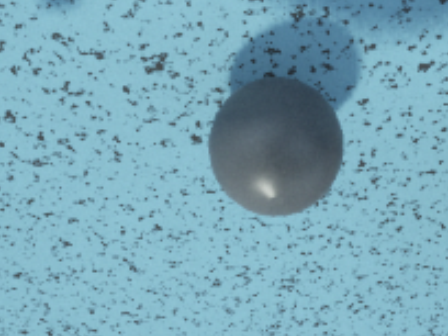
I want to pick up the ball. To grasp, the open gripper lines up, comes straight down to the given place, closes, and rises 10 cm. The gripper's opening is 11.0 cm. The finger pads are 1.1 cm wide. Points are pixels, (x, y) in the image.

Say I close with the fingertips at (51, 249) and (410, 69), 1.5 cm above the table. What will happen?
It's held firmly, and lifts cleanly.
